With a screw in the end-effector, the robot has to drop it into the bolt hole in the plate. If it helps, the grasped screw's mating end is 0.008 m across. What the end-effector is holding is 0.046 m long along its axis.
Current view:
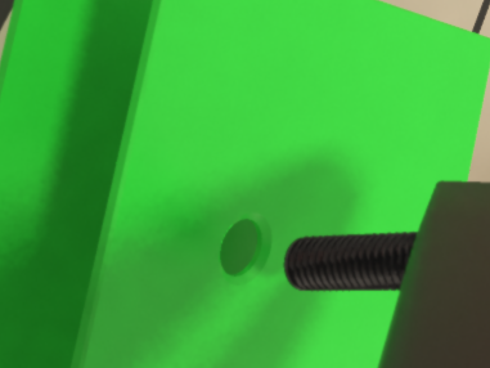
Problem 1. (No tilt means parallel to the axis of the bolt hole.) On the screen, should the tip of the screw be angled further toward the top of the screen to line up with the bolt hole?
Yes
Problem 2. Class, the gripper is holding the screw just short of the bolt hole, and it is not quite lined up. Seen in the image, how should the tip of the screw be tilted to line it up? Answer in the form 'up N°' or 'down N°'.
up 11.8°
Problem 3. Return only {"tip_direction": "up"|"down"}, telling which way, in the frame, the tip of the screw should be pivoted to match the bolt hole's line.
{"tip_direction": "up"}
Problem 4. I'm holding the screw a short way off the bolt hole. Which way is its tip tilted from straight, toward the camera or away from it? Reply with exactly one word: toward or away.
away
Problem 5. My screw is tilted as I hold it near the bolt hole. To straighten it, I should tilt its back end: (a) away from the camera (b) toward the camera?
a
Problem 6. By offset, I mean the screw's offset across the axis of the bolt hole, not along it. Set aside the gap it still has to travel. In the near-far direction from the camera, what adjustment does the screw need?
Move it nearer the camera.
